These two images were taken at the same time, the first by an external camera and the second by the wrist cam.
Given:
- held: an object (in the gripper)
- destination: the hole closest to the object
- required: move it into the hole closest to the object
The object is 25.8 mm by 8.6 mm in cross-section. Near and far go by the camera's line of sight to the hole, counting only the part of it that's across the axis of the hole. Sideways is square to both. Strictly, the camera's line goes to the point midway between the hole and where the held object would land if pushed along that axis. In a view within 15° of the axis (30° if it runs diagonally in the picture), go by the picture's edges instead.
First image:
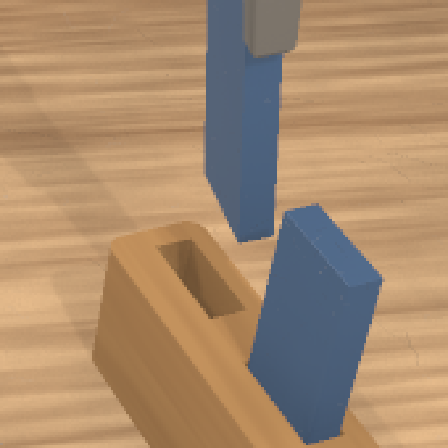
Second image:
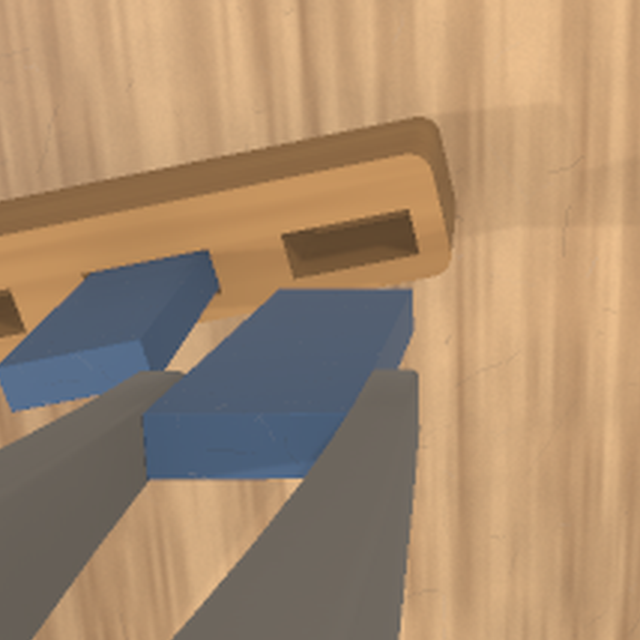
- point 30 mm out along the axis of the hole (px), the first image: (219, 183)
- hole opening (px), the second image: (350, 244)
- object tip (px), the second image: (346, 310)
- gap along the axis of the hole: 22 mm
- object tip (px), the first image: (237, 204)
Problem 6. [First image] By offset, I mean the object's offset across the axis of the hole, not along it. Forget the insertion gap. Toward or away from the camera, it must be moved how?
Toward the camera
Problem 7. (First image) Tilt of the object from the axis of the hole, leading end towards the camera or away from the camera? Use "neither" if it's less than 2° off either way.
away
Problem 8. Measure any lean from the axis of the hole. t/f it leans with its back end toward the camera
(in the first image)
true
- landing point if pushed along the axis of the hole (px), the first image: (223, 271)
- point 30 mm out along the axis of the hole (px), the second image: (331, 293)
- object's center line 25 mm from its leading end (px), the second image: (324, 340)
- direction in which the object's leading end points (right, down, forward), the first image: [0.09, 0.77, 0.63]
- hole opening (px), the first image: (200, 277)
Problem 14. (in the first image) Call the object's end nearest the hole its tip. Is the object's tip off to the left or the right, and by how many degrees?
The right, 7°
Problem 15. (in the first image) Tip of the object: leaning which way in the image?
Right
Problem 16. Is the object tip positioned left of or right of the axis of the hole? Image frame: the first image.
right
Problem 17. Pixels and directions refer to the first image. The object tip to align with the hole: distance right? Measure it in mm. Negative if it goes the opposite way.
-5
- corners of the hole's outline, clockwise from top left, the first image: (155, 247), (191, 238), (246, 309), (210, 318)
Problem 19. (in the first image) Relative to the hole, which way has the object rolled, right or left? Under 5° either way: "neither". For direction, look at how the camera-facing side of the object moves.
left
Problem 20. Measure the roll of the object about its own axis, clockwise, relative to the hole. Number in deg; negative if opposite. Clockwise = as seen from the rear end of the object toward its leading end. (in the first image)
11
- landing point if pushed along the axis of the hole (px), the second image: (359, 273)
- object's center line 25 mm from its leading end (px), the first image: (240, 126)
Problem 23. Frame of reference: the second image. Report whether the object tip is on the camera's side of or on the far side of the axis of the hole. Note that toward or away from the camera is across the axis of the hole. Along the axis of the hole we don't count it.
far side
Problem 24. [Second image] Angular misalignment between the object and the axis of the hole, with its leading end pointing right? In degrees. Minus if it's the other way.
5
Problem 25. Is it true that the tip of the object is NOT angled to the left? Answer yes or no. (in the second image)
yes
